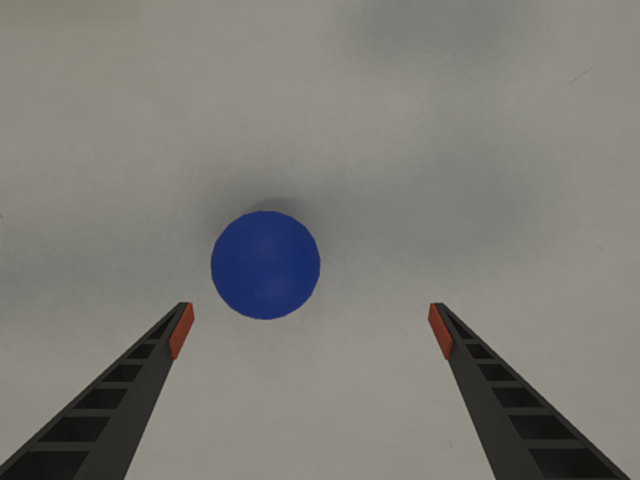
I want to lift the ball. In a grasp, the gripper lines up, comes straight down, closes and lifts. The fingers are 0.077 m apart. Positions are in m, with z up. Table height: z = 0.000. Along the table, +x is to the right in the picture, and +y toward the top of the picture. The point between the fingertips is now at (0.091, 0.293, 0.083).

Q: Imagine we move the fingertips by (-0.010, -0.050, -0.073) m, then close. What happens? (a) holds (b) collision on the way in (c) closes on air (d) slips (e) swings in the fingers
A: c

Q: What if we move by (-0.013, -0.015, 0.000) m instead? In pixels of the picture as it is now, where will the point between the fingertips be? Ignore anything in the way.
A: (273, 347)

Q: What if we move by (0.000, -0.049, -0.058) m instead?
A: (313, 324)

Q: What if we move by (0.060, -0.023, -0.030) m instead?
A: (454, 314)

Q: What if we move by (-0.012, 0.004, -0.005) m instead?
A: (276, 293)
